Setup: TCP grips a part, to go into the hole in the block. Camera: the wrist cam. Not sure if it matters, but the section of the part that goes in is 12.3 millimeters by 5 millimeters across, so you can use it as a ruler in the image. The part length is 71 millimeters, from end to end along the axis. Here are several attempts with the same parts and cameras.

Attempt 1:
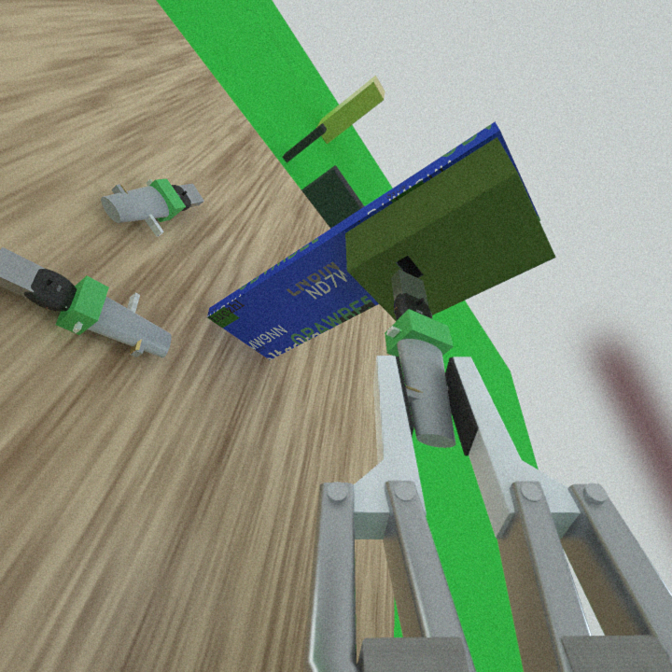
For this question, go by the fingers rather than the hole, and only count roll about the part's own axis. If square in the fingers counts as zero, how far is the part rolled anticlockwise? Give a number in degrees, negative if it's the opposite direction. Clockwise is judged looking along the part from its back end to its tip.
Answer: -27.6
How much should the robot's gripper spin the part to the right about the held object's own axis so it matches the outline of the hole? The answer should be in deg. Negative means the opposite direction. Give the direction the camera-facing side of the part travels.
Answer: 22.8
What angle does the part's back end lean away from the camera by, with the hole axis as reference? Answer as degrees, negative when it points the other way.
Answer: -0.2
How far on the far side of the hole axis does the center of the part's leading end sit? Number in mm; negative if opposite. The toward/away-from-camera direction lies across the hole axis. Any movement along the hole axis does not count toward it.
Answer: -3
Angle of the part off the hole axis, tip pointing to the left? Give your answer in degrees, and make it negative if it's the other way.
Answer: 0.0
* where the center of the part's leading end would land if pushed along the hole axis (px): (404, 264)
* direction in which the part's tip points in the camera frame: [-0.01, -0.76, 0.65]

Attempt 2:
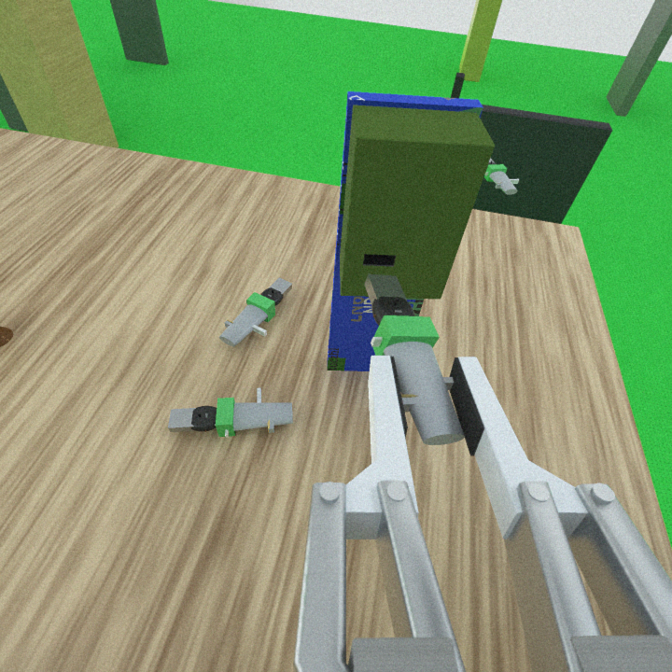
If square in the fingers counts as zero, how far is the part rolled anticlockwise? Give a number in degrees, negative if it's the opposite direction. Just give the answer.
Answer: -12.4
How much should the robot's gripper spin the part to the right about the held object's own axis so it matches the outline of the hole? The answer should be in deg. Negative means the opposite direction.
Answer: -11.1
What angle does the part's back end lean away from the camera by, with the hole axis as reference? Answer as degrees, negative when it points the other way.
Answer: 2.3
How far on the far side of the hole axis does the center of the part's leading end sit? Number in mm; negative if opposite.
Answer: -2
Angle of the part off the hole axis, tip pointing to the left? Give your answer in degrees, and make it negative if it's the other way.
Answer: 10.6
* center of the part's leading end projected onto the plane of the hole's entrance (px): (377, 257)
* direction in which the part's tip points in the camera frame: [-0.20, -0.75, 0.63]
